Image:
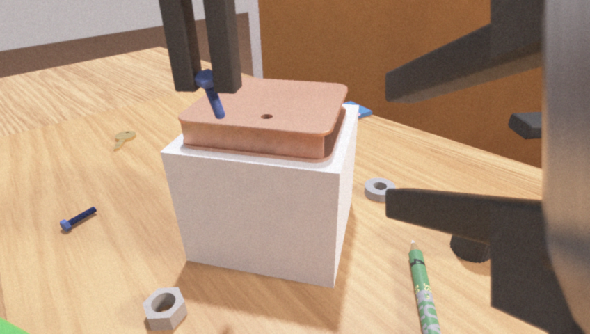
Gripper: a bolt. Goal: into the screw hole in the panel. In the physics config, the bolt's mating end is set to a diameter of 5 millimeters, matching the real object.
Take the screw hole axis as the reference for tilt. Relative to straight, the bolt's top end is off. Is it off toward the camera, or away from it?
toward
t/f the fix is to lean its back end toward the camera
false
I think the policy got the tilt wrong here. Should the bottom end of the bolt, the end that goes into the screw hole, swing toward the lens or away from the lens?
toward
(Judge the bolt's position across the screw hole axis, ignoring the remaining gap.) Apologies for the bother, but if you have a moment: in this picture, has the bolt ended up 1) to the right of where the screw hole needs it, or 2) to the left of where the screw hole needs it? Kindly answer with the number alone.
2
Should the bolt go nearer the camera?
No
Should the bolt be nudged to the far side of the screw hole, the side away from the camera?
Yes
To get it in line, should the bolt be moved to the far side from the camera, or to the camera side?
To the far side from the camera, 14 mm.
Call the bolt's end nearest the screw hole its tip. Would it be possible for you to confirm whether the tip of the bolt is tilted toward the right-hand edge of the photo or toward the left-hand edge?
It is tilted toward the right-hand edge.
